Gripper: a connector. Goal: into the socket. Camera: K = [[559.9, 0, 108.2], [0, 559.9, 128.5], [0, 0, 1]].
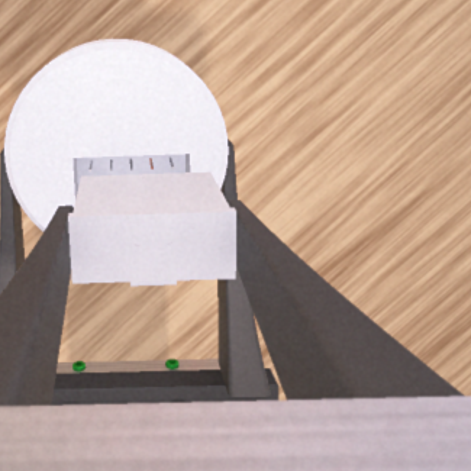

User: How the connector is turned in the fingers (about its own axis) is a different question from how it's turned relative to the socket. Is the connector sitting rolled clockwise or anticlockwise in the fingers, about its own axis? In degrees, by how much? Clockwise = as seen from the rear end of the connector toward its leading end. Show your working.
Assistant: Across its leading end, its midline runs from [82, 202] to [210, 198]
Square in the fingers, that would run from [82, 202] to [210, 198]
So it's rolled about 0°
Final answer: 0°
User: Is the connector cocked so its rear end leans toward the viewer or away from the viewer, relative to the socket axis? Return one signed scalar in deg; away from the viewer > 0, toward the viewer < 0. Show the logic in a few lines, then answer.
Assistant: Leading end at [146, 200]
20 mm back along its center line: [150, 231]
If it were straight, that would be at [150, 231]
The difference has a component of 0.0 px toward the viewer
At about 4.18 px/mm, that's 0.0 / 4.18 = 0.0 mm
Its rear end leans asin(0.0 / 20) = 0° that way
Final answer: 0
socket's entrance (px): [132, 180]
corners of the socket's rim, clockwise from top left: [72, 157], [190, 153], [190, 203], [75, 207]
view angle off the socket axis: 18°
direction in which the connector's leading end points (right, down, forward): [0.02, -0.22, 0.98]
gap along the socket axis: 17.2 mm
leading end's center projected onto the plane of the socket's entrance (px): [143, 180]
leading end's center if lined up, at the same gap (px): [133, 201]
